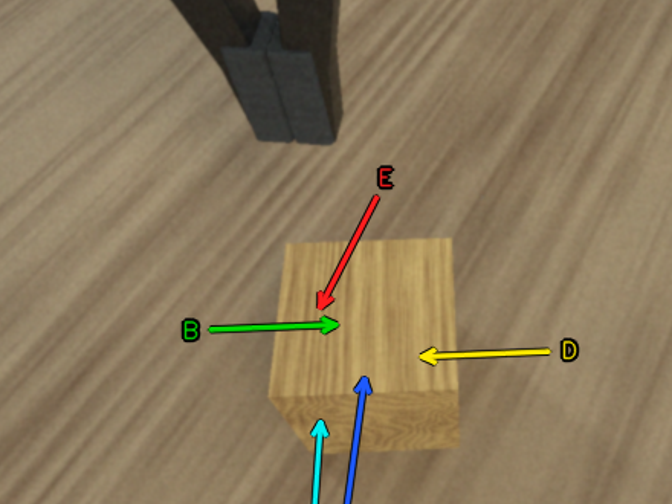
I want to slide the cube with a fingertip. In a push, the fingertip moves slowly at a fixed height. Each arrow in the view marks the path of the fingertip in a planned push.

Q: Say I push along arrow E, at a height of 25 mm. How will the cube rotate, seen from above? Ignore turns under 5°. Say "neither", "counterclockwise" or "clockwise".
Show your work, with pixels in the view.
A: The push goes from (376, 197) to (320, 306).
In the view, it goes mostly down.
The center of mass is at (378, 351).
The push's line passes left of the center of mass.
Pushing down, left of the center of mass, turns it counterclockwise.
Answer: counterclockwise
